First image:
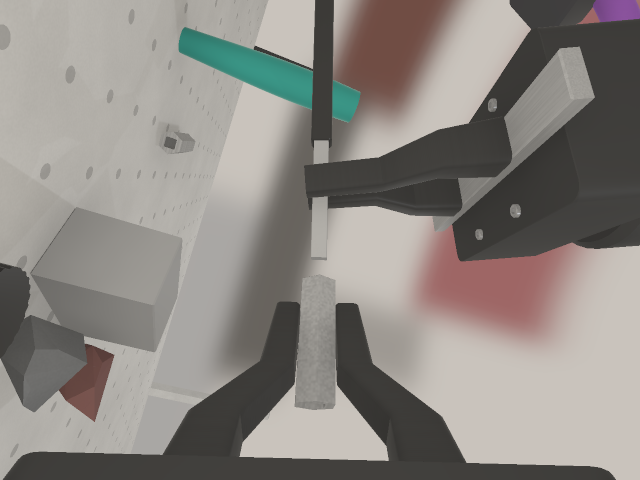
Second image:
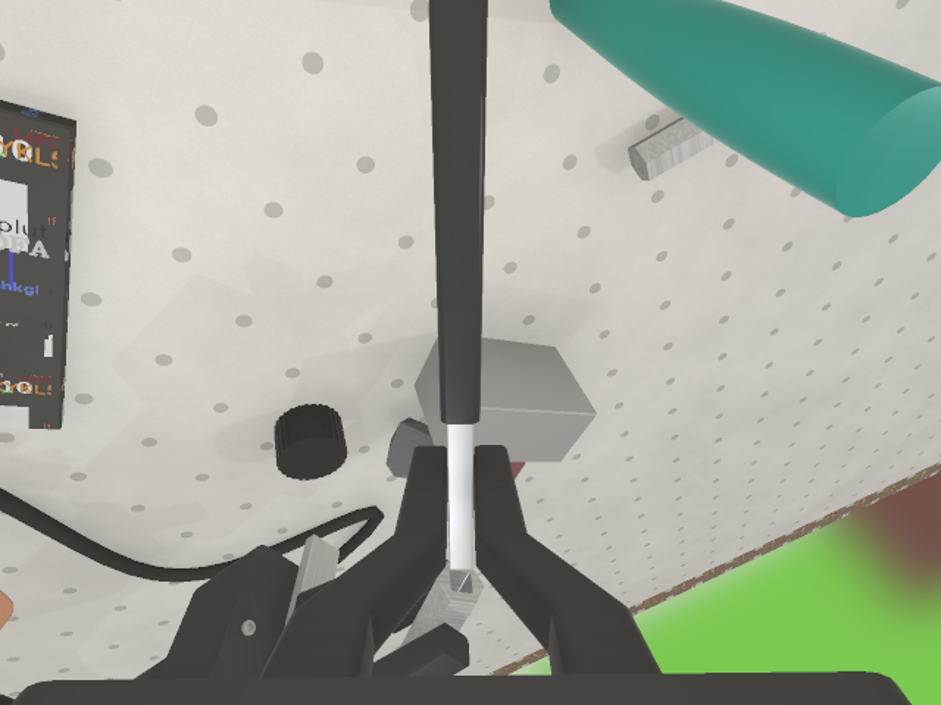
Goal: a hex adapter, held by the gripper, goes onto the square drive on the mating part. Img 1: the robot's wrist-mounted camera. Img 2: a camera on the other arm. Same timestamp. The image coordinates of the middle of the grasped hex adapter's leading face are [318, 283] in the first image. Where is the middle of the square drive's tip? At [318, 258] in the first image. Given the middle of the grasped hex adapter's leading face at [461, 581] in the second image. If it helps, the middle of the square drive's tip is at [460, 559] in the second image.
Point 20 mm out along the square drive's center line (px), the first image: [317, 309]
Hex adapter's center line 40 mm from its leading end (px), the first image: [315, 389]
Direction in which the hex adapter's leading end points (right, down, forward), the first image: [0.03, -0.82, 0.57]
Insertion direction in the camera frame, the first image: [0.02, -0.97, 0.25]
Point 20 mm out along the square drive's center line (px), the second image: [461, 603]
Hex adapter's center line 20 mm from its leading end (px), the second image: [438, 621]
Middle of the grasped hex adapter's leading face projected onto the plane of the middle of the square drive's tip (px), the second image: [460, 559]
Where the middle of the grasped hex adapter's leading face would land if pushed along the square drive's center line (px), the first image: [318, 258]
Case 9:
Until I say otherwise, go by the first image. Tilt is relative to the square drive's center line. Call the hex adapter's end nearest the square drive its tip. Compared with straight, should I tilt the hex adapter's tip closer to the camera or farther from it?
Closer to the camera.
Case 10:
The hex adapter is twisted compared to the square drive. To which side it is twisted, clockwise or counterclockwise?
Clockwise
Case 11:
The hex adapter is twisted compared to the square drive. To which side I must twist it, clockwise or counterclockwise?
Counterclockwise
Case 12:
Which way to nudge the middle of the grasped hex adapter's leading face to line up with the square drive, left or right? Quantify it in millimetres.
0.0 mm
